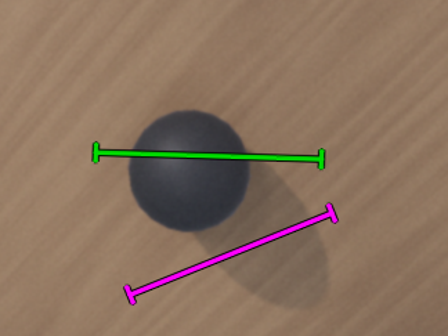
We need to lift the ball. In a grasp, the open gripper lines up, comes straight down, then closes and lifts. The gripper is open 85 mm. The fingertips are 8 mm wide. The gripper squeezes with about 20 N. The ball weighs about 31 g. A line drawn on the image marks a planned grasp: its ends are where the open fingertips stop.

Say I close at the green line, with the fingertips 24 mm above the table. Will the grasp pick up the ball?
Yes
